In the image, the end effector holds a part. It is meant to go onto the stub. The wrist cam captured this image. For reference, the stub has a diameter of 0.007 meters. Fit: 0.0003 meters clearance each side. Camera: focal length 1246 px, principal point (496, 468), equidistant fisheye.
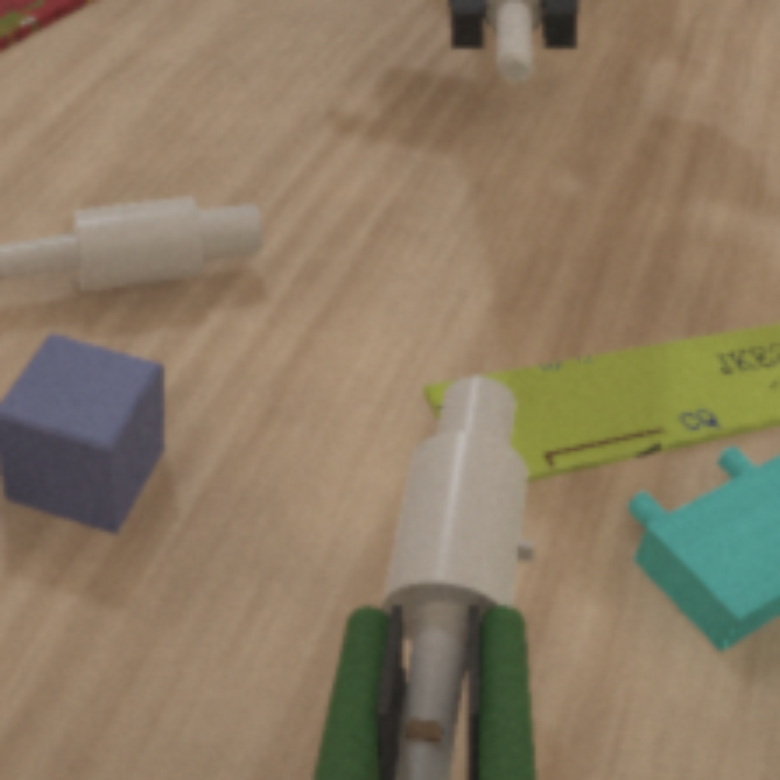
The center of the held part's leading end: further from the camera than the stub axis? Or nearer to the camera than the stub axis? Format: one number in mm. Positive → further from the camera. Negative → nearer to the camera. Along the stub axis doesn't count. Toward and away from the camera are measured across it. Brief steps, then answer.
Leading end at (480, 400), stub at (515, 70)
Gap along the axis ≈ 57.6 mm
Pushed straight on, it lands at (481, 208)
Its miss has a component of 137.7 px further from the camera
Scale that way ≈ 4.19 px/mm
Offset = 137.7 / 4.19 = 32.9 mm
Answer: 32.9

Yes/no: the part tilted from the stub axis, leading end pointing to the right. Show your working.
Leading end at (480, 400)
50 mm back along its center line: (440, 647)
If it were straight, that would be at (478, 637)
The difference has a component of 38.2 px to the left
At about 6.73 px/mm, that's 38.2 / 6.73 = 5.7 mm
Its tail end leans asin(5.7 / 50) = 7° that way, so its leading end points to the right
Answer: yes

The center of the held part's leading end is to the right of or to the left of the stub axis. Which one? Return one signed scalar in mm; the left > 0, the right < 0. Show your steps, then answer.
Leading end at (480, 400), stub at (515, 70)
Gap along the axis ≈ 57.6 mm
Pushed straight on, it lands at (481, 208)
Its miss has a component of 34.8 px to the left
Scale that way ≈ 5.0 px/mm
Offset = 34.8 / 5.0 = 7.0 mm
Answer: 7.0

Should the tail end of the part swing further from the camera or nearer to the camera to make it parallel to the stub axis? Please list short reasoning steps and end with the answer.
Leading end at (480, 400)
50 mm back along its center line: (440, 647)
If it were straight, that would be at (478, 637)
The difference has a component of 12.9 px further from the camera
At about 3.84 px/mm, that's 12.9 / 3.84 = 3.4 mm
Its tail end leans asin(3.4 / 50) = 4° that way, so its leading end points nearer to the camera
Answer: nearer
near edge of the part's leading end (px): (479, 375)
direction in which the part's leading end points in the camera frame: [0.11, -0.77, 0.62]
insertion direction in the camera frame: [0.00, -0.73, 0.68]
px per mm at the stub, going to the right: 5.2
